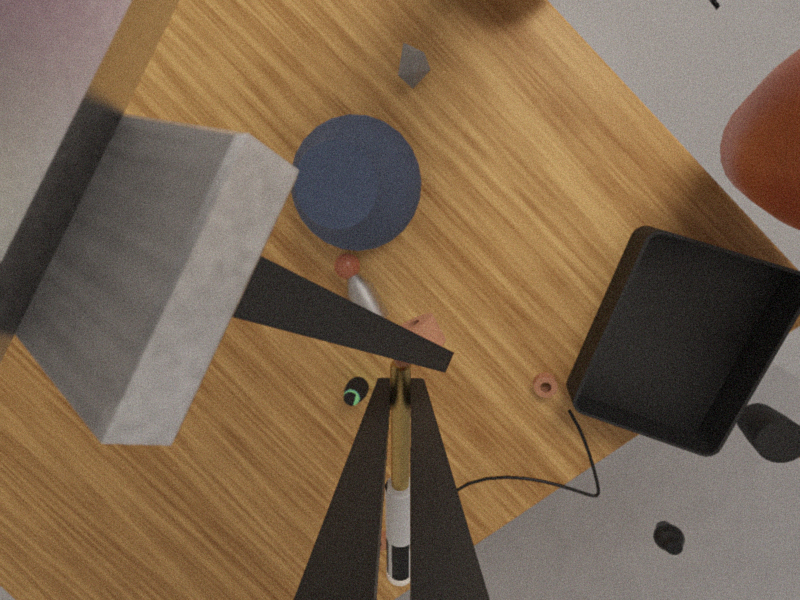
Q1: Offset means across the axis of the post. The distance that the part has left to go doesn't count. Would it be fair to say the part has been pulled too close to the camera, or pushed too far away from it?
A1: pulled
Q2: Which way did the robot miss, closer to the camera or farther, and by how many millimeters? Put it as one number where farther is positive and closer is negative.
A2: -3.1 mm
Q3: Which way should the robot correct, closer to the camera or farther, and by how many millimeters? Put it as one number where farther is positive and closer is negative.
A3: +3.1 mm
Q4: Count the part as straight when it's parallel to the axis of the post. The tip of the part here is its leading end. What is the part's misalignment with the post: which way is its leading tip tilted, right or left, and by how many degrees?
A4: Right, 29 degrees
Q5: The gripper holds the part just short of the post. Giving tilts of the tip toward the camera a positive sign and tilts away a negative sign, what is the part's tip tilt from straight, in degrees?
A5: +18°
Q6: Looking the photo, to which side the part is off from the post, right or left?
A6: Right
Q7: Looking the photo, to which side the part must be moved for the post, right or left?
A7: Left
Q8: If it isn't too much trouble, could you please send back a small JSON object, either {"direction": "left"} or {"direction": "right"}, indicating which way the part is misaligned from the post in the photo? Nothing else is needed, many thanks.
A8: {"direction": "right"}
